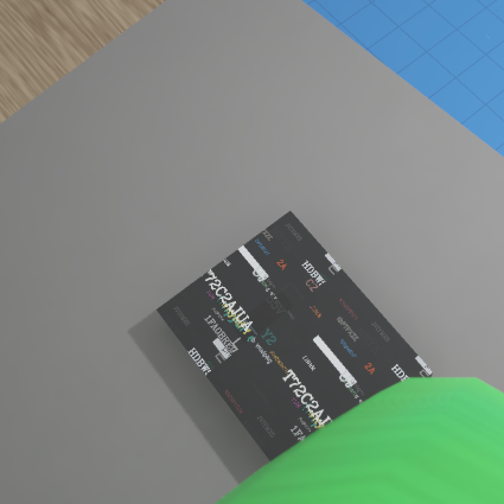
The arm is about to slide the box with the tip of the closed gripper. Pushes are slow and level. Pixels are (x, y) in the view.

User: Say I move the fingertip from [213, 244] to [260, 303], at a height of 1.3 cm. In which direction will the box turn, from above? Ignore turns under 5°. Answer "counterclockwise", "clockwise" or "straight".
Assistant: straight
